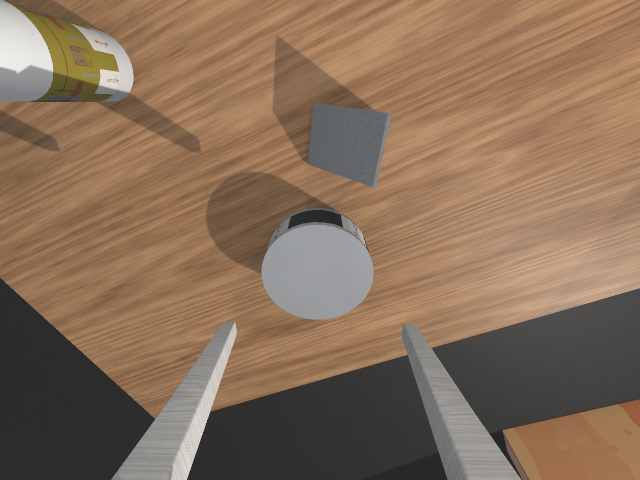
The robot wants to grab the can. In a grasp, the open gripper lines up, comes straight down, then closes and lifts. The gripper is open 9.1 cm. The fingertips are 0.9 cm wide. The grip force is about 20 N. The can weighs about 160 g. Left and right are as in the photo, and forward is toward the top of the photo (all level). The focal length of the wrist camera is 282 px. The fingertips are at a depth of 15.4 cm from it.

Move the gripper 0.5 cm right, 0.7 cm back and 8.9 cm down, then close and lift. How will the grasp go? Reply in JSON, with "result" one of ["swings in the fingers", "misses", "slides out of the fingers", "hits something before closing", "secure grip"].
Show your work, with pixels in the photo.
Open fingertips: [272, 258] and [380, 259]
Their height above the table: 0.9 cm
Way in: a finger hits the can at [267, 279].
Answer: {"result": "hits something before closing"}

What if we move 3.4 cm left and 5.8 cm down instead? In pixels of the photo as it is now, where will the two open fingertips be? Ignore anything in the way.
[211, 270] and [335, 271]

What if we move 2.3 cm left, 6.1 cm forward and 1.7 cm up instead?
[148, 240] and [375, 242]
